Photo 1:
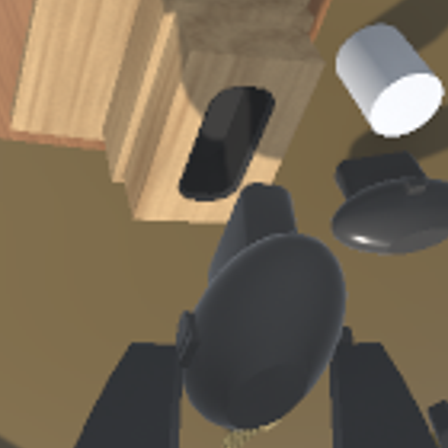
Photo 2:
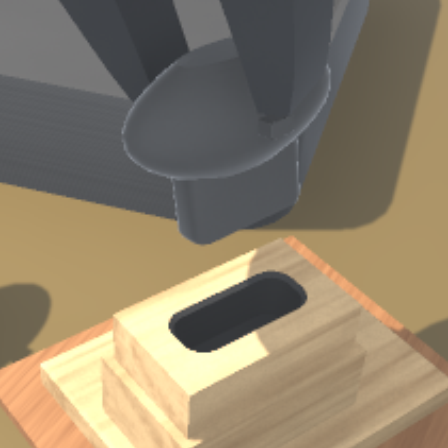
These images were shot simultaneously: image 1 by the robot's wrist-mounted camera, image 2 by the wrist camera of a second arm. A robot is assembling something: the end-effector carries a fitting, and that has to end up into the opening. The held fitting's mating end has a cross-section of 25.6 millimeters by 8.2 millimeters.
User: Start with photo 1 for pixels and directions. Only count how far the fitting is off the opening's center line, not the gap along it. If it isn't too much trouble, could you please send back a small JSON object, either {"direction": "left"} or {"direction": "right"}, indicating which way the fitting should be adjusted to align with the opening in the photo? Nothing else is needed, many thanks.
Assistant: {"direction": "right"}
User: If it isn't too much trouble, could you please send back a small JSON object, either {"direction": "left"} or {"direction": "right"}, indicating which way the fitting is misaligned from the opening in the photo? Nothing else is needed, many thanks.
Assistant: {"direction": "left"}
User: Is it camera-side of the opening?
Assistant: Yes.
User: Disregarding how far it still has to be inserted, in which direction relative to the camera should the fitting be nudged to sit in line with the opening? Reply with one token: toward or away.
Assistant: away
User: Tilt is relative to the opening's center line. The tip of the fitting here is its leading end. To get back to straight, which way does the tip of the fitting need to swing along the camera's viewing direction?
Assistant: Toward the camera
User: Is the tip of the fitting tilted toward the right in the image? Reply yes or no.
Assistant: yes
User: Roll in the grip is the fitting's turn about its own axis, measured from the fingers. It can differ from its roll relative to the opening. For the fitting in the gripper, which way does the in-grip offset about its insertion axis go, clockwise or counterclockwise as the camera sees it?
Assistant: clockwise
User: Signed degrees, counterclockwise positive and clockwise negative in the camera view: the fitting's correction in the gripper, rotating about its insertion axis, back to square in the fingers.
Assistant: 16.1°
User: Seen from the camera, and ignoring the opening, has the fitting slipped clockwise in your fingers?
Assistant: Yes
